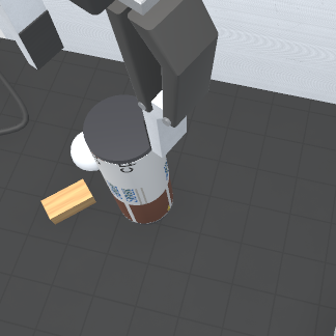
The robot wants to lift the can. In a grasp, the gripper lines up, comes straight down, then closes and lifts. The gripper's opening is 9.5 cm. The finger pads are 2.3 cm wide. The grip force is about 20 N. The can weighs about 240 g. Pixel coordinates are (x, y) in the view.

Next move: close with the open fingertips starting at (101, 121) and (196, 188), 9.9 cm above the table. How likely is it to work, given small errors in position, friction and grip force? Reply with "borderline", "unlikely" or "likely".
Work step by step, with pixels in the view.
Way in: clear.
The fingers overlap it by 3.5 cm from their tips.
Width at the pads: 5.6 cm
Once gripped, the pads press on it head-on.
Weight: about 240 g
Center of mass: (135, 169), 0.6 cm horizontally from the middle of where it's gripped
The pads can hold that.
Answer: likely
